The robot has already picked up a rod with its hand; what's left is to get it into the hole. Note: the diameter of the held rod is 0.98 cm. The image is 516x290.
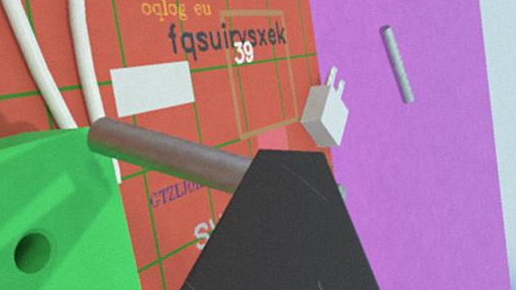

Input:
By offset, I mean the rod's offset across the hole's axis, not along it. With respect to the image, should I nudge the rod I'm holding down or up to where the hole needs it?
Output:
down

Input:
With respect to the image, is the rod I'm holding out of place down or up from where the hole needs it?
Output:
up

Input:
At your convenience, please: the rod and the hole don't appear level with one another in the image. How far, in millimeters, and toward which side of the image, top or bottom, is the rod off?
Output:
Toward the top, 29.6 mm

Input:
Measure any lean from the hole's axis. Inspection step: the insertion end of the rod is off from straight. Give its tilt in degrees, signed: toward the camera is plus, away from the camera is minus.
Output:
12°

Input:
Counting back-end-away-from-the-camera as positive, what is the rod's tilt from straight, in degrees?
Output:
12 degrees

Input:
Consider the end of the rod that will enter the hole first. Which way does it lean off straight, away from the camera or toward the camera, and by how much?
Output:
Toward the camera, 12°

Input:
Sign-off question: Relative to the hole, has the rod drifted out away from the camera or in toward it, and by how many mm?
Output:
Out away from the camera, 7.8 mm

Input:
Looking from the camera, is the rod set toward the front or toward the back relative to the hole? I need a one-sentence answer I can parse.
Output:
It is set toward the back.

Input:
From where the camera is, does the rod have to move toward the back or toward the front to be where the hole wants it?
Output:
front

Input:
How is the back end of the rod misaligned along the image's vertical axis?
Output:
Tilted down

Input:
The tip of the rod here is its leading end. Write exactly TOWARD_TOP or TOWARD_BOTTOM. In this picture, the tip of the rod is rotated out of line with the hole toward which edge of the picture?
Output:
TOWARD_TOP

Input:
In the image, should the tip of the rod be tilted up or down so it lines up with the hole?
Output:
down
